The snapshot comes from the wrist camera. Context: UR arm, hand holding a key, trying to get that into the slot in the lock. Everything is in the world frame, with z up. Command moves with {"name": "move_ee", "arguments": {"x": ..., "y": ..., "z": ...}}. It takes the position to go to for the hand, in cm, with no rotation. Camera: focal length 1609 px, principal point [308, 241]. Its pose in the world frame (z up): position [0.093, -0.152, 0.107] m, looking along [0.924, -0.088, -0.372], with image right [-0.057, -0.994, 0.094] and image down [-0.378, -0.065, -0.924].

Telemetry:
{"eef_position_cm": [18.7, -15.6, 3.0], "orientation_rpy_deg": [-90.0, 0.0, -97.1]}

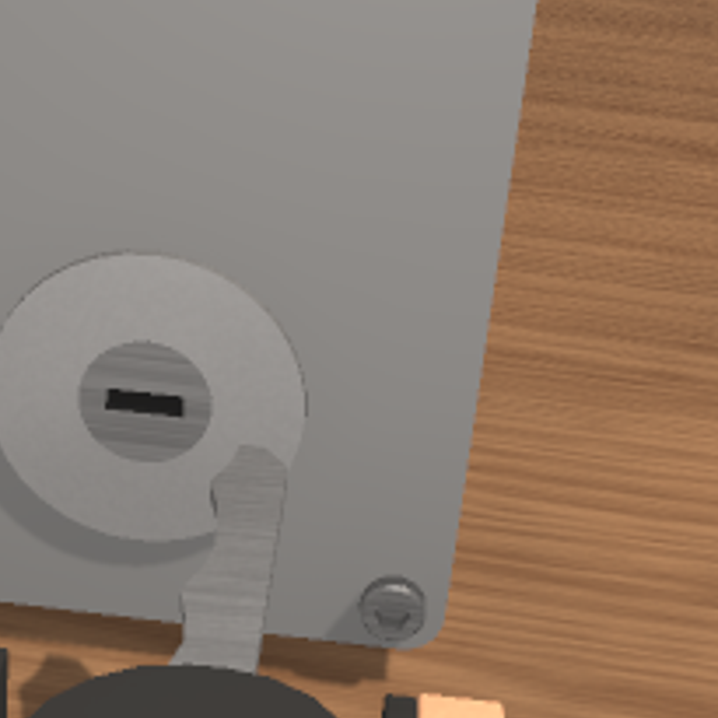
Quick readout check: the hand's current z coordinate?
3.0 cm
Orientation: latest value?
[-90.0, 0.0, -97.1]
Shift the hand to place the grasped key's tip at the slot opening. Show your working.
Now at [18.7, -15.6, 3.0]
Move by [0.9, 1.0, 0.0]
x: 18.7 + 0.9 = 19.6
y: -15.6 + 1.0 = -14.6
z: 3.0 + 0.0 = 3.0
So: {"name": "move_ee", "arguments": {"x": 19.6, "y": -14.6, "z": 3.0}}
